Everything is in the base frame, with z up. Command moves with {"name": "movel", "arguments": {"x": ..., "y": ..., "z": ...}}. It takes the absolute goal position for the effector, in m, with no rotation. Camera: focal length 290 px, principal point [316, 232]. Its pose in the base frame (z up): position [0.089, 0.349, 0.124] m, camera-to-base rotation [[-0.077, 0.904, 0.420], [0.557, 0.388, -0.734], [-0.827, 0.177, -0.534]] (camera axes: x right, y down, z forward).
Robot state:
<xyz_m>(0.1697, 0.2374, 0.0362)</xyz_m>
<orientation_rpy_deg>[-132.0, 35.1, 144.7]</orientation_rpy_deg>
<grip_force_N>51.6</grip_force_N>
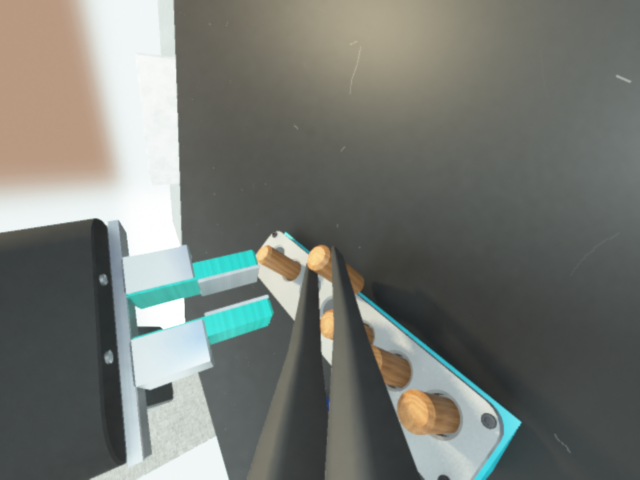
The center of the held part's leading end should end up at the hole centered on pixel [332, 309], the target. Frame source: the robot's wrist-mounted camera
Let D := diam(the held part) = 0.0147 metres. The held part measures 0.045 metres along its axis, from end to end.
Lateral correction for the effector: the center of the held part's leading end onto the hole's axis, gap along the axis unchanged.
{"name": "movel", "arguments": {"x": 0.1865, "y": 0.2322, "z": 0.0507}}
